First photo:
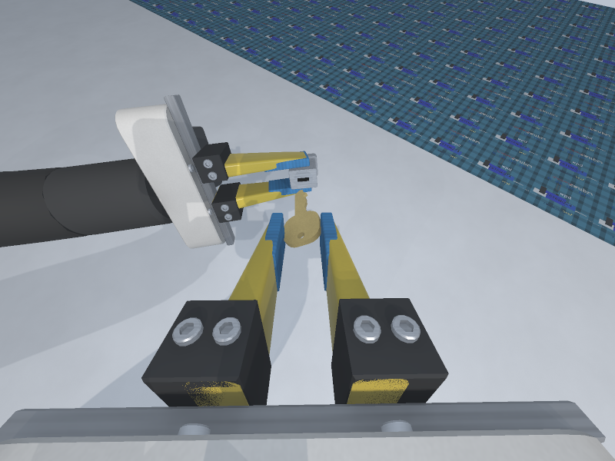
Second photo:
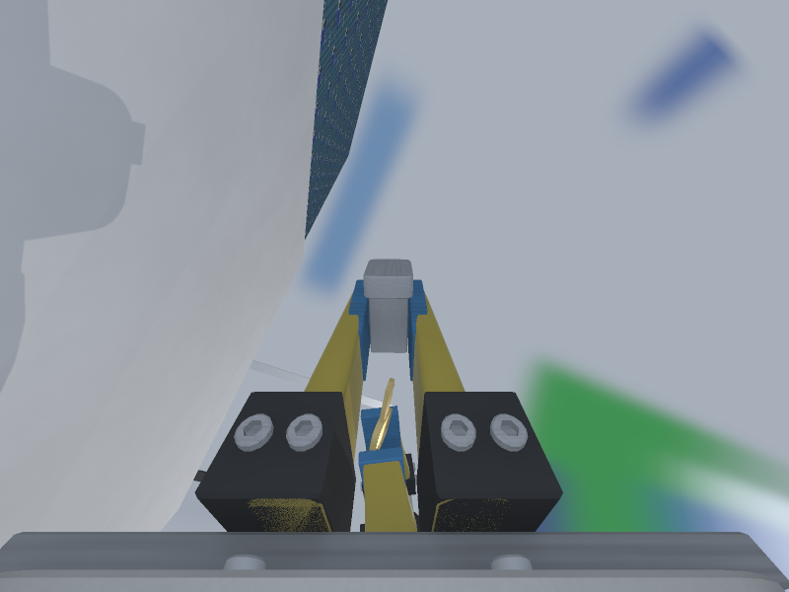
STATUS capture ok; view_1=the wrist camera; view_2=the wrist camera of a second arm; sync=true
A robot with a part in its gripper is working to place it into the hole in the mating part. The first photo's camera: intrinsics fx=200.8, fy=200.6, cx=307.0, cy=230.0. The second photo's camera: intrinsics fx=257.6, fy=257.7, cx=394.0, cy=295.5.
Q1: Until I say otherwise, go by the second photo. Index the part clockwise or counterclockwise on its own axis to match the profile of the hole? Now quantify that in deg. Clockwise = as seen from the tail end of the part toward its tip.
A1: Clockwise, 19 degrees
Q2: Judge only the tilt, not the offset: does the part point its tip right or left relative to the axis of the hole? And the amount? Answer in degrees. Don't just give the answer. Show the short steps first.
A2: Tip at (391,379)
30 mm back along its center line: (381,426)
If it were straight, that would be at (391,427)
The difference has a component of 10.1 px left
At about 2.02 px/mm, that's 10.1 / 2.02 = 5.0 mm
Its tail end leans asin(5.0 / 30) = 10° that way, so its tip points right
Answer: Right, 10 degrees
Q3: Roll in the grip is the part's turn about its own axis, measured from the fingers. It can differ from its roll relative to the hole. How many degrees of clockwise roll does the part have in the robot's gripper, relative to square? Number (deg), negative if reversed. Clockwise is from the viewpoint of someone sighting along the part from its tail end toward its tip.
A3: -24
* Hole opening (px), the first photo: (303,179)
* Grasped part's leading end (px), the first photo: (301,191)
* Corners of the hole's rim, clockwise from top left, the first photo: (297,178), (308,177), (309,180), (297,181)
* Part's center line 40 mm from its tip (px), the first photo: (302,238)
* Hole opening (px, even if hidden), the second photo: (389,339)
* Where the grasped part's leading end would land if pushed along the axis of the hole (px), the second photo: (391,340)
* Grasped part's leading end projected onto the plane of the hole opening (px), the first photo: (301,178)
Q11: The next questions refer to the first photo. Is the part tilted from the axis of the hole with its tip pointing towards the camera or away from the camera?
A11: Towards
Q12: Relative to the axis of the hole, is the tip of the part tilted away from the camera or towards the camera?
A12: Towards
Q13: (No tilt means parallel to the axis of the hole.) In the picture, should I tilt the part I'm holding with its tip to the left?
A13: No
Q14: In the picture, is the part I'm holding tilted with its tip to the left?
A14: Yes
